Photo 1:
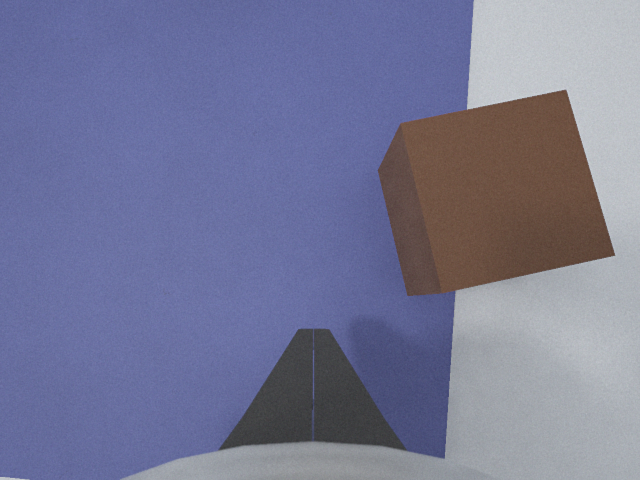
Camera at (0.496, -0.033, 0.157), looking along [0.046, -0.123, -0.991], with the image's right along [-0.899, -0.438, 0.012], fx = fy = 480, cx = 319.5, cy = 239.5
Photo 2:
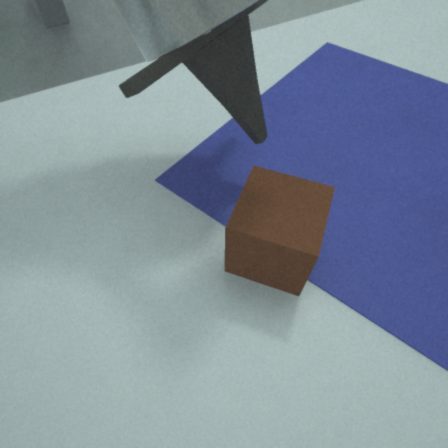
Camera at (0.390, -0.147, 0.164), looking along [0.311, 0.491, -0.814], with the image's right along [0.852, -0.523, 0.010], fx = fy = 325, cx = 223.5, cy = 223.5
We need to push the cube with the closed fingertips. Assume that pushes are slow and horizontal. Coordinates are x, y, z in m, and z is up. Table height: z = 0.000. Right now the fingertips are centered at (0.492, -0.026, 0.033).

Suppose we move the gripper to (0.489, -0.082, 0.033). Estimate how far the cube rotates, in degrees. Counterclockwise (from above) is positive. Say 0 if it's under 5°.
-20
